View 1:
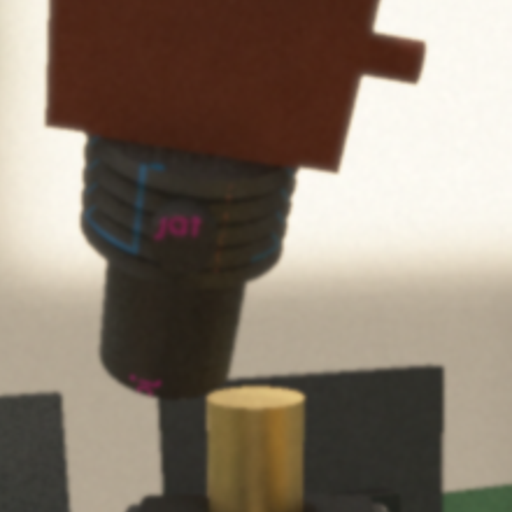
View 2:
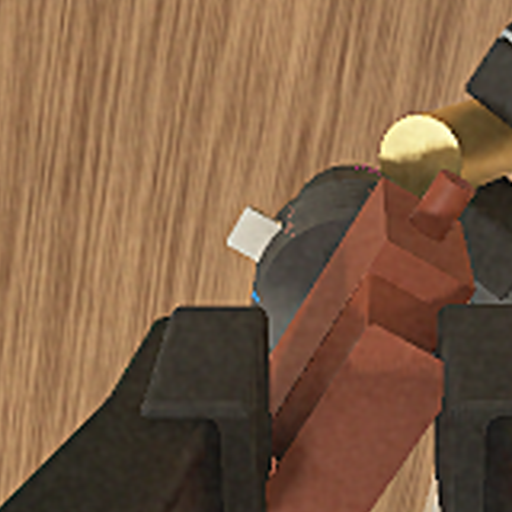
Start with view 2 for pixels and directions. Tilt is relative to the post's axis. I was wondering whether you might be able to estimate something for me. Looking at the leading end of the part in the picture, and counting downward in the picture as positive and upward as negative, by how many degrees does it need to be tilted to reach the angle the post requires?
+17°
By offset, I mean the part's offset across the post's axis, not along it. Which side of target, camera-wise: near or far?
Far.
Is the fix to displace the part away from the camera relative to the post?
No
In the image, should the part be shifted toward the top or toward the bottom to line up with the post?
Toward the top
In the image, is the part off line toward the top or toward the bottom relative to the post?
Toward the bottom
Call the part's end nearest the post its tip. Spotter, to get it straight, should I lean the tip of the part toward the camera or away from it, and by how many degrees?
Toward the camera, 24°
